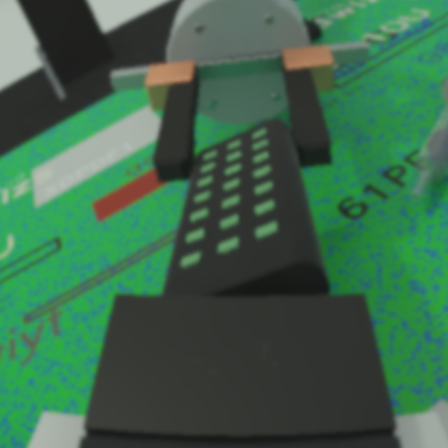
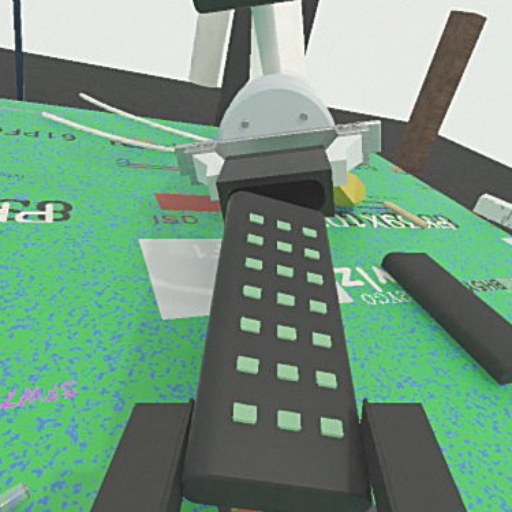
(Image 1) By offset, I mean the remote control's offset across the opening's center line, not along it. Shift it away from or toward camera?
Toward

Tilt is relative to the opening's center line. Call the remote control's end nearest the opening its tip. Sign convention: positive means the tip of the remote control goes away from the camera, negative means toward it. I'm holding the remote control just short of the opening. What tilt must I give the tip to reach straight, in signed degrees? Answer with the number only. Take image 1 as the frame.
10
